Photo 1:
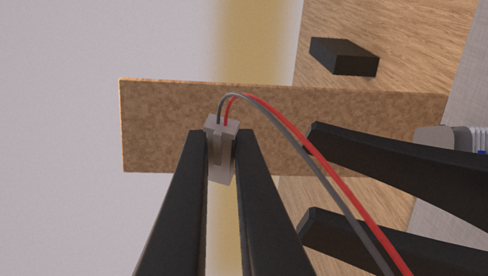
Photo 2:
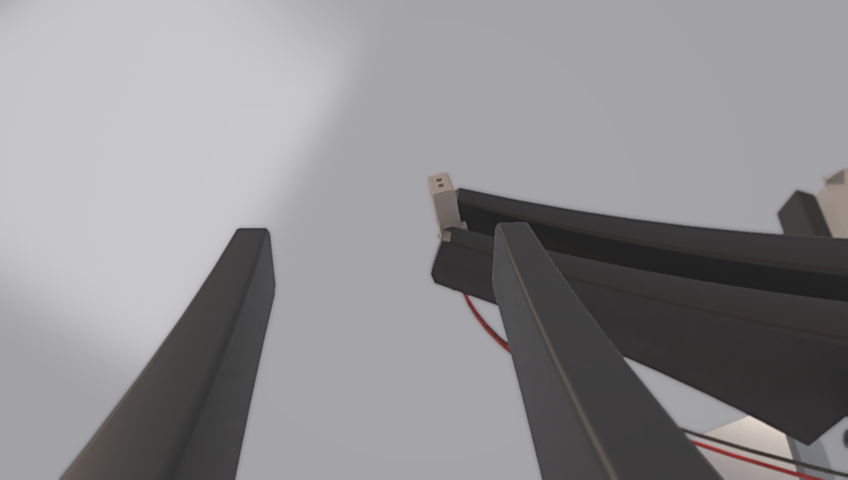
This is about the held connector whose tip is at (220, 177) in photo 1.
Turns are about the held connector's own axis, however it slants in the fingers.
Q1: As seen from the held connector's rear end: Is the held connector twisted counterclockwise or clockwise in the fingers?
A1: clockwise
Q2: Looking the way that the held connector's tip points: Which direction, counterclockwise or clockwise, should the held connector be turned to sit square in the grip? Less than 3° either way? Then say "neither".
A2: counterclockwise
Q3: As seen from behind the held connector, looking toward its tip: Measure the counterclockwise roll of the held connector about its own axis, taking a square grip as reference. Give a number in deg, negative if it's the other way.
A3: -19.9
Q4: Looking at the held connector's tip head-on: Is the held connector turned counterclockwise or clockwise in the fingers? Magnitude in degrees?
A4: counterclockwise, 19.9°
